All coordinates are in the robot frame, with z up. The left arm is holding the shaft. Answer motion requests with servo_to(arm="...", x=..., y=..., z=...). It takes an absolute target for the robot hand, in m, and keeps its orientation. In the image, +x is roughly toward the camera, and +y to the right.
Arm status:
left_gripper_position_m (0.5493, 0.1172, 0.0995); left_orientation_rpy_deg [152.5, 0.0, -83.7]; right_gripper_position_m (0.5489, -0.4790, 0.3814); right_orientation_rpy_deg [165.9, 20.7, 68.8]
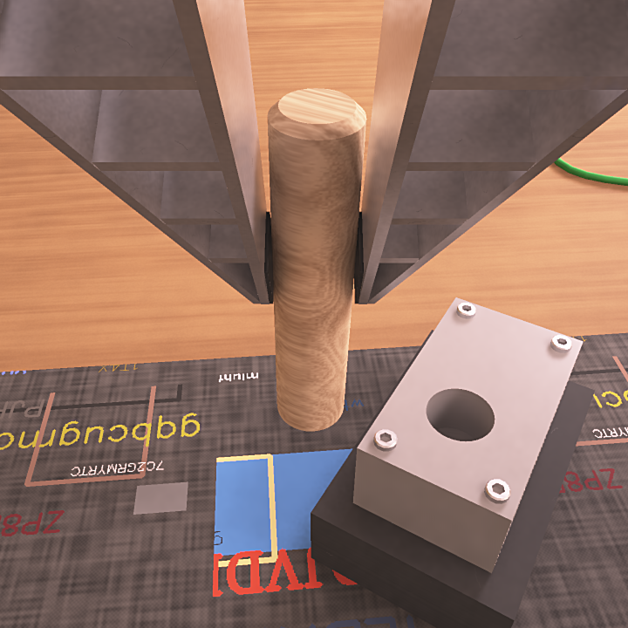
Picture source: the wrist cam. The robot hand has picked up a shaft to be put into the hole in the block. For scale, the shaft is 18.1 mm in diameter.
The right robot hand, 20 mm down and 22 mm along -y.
servo_to(arm="right", x=0.5489, y=-0.5010, z=0.3614)
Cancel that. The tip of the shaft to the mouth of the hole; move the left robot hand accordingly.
servo_to(arm="left", x=0.5456, y=0.1582, z=0.0982)
